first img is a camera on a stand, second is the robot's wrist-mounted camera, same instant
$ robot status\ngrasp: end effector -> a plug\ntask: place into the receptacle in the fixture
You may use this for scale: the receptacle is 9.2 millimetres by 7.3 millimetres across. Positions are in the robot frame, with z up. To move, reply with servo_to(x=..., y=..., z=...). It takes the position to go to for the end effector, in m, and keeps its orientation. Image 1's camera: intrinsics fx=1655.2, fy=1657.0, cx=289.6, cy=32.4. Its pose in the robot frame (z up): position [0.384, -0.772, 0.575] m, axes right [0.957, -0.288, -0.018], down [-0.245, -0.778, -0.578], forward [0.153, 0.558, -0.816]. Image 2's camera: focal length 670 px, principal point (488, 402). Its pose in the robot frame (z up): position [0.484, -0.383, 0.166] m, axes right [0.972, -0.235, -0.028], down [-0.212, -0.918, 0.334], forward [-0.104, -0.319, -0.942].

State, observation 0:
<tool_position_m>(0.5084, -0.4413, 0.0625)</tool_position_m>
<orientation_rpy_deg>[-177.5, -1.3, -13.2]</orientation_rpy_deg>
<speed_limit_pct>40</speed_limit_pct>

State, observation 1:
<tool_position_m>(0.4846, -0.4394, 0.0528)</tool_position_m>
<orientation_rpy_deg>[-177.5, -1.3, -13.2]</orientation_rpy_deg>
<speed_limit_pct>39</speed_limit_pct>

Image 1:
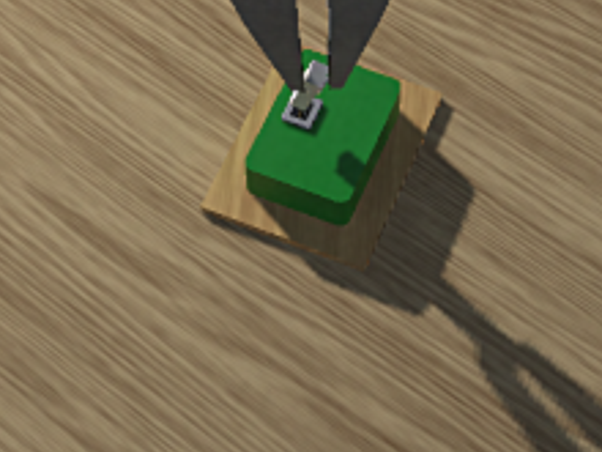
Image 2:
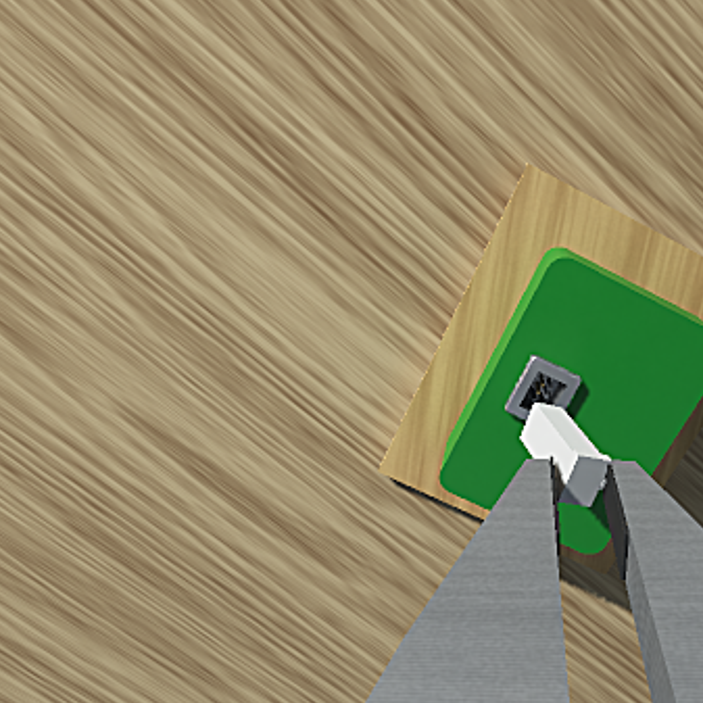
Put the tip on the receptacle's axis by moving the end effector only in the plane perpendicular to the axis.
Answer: servo_to(x=0.4861, y=-0.4376, z=0.0528)

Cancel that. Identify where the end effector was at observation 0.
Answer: (0.5084, -0.4413, 0.0625)
